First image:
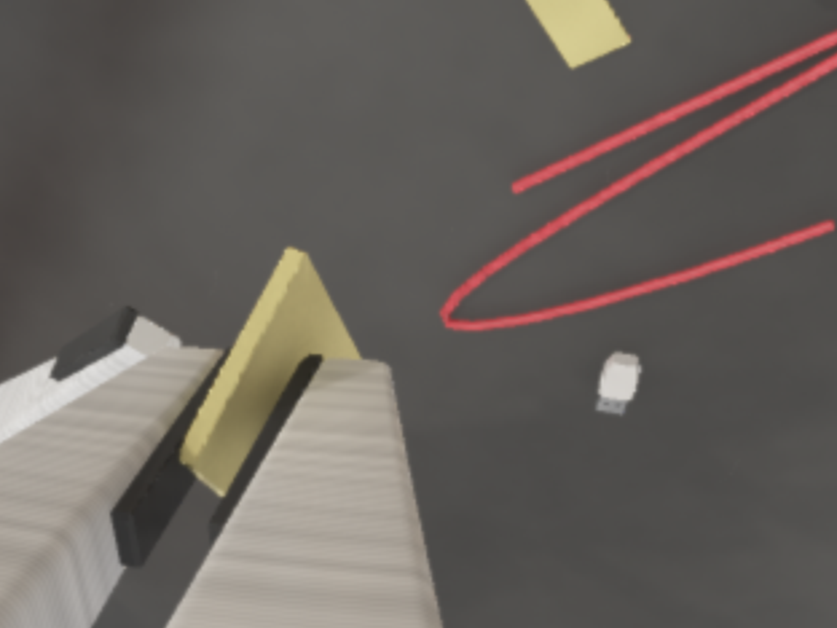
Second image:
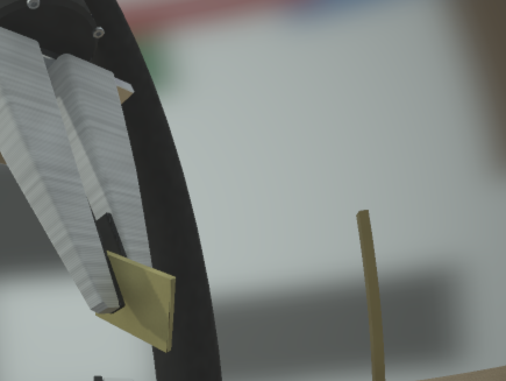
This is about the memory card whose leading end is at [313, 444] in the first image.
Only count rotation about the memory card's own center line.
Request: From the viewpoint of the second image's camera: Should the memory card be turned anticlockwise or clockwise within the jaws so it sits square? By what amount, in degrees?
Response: clockwise, 20°
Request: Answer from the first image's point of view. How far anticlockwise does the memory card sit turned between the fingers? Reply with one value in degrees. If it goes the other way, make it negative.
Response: -20
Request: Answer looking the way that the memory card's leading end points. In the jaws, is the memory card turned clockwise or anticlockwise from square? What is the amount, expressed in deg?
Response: clockwise, 20°
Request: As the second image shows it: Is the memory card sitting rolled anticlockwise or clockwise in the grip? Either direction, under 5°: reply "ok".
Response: anticlockwise
